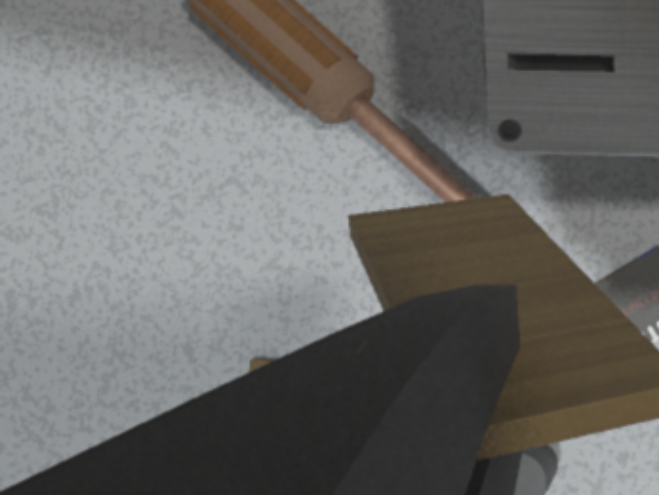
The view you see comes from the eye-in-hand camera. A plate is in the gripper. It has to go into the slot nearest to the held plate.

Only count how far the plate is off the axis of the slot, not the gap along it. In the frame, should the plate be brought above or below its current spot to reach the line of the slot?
Above
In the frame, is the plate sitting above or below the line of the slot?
Below
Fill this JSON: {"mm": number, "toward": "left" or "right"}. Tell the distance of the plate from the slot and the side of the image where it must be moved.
{"mm": 2.7, "toward": "right"}
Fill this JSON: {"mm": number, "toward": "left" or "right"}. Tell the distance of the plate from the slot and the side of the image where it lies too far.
{"mm": 2.7, "toward": "left"}
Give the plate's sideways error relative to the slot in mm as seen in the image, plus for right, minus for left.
-2.7 mm
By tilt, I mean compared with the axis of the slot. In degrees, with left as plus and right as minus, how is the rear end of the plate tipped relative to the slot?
-27°
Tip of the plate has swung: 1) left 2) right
1
